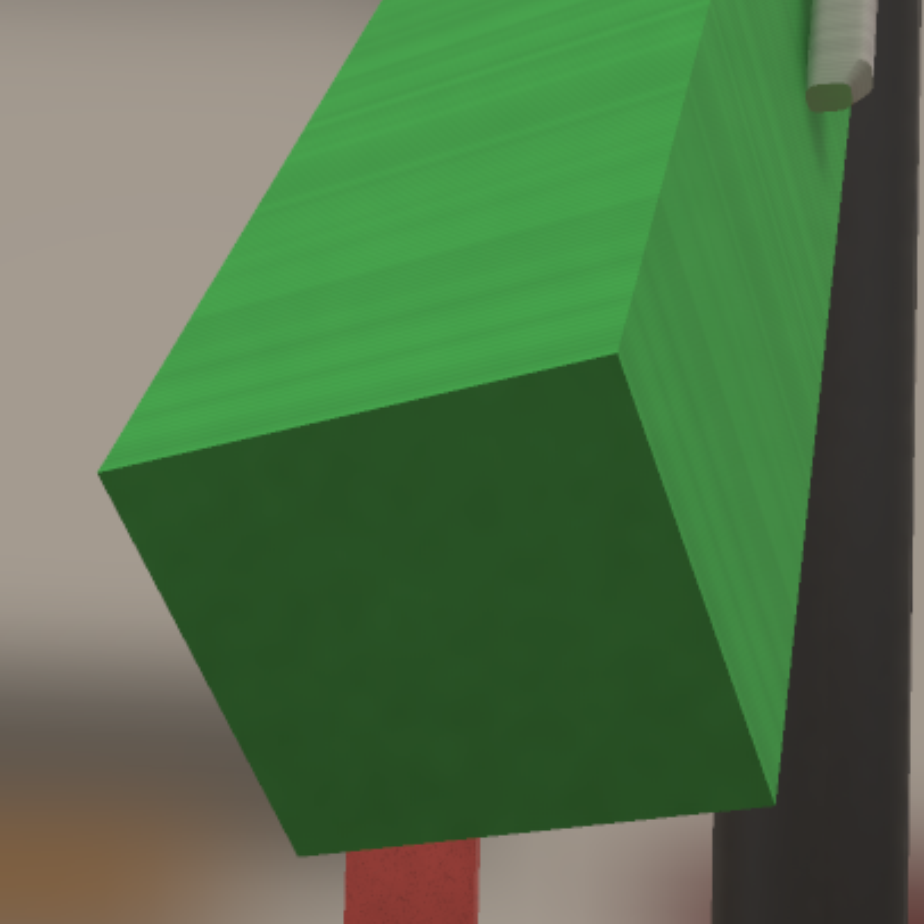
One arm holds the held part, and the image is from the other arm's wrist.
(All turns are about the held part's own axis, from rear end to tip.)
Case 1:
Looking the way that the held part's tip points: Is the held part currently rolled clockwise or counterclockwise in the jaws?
clockwise
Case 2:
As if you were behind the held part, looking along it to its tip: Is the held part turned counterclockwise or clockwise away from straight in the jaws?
clockwise
